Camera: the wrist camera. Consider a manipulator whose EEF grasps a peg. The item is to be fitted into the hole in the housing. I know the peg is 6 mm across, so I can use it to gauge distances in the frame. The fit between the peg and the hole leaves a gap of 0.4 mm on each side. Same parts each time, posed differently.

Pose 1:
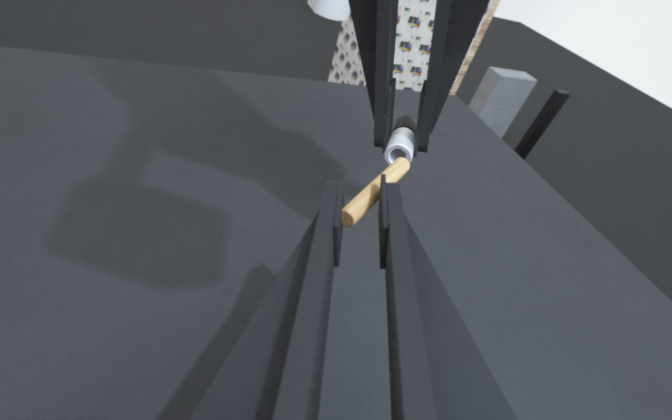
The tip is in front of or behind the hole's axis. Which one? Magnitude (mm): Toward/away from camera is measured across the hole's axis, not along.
2.5 mm in front

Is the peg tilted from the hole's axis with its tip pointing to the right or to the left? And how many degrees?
18° right

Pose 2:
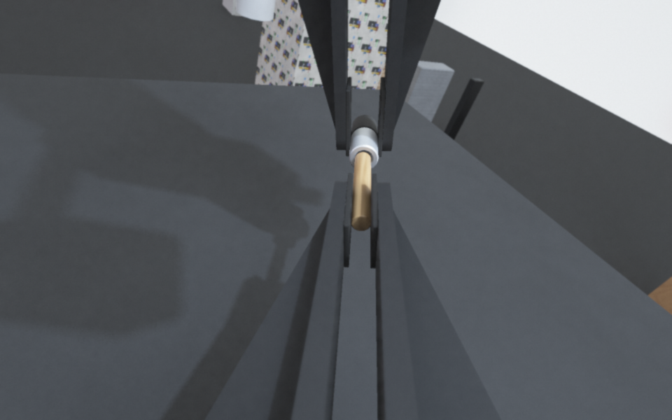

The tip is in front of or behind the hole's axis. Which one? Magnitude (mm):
0.0 mm

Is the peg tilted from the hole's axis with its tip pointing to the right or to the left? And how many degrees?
0°

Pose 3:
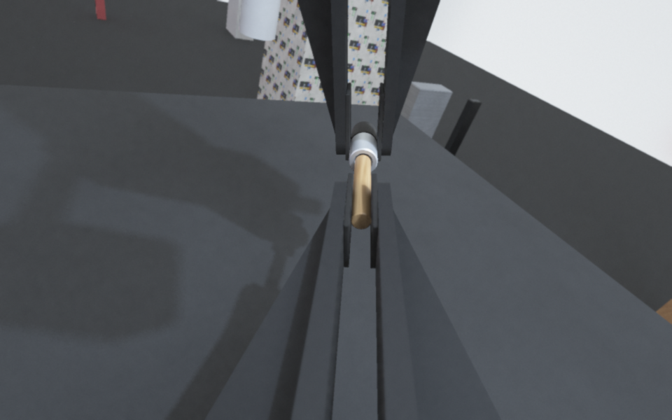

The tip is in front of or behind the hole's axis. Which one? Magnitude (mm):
0.2 mm in front

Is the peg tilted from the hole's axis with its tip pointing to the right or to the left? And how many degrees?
0°

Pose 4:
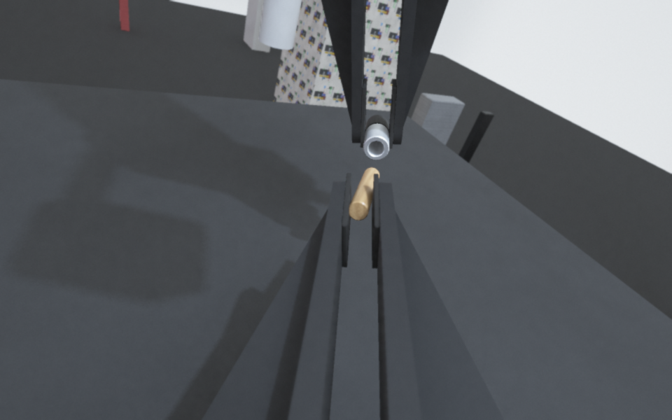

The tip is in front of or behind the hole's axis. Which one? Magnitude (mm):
3.2 mm behind

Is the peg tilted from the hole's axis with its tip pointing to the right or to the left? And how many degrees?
5° right

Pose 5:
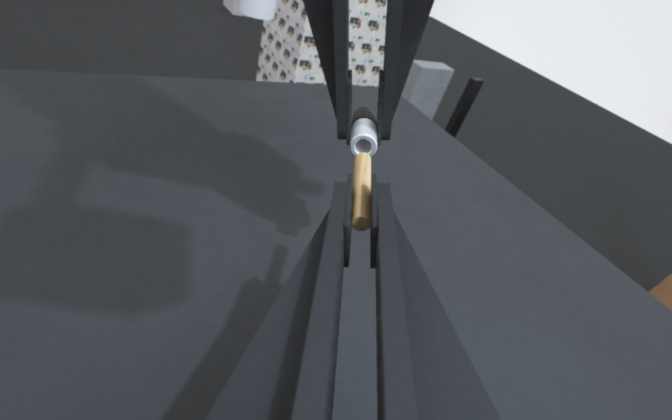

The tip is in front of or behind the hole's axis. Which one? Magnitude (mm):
0.0 mm

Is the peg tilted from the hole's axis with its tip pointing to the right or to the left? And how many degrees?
0°

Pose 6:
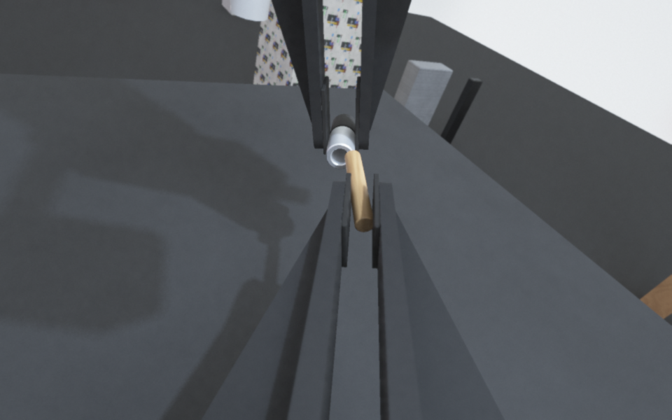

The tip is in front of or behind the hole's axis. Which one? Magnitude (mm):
1.6 mm in front

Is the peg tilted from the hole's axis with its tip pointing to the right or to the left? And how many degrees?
8° left

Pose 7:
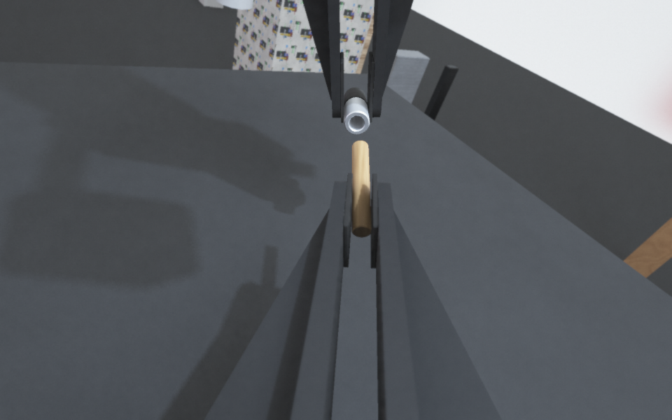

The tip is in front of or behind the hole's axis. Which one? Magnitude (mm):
3.7 mm in front

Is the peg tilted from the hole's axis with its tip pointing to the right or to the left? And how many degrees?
3° right

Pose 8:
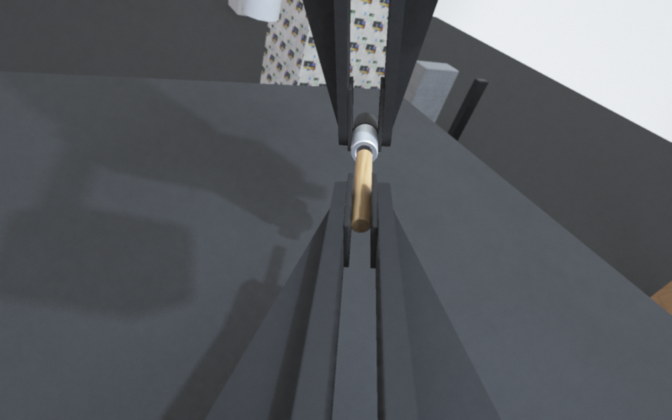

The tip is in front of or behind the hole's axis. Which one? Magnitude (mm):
4.0 mm in front

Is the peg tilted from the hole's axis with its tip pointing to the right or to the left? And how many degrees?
0°
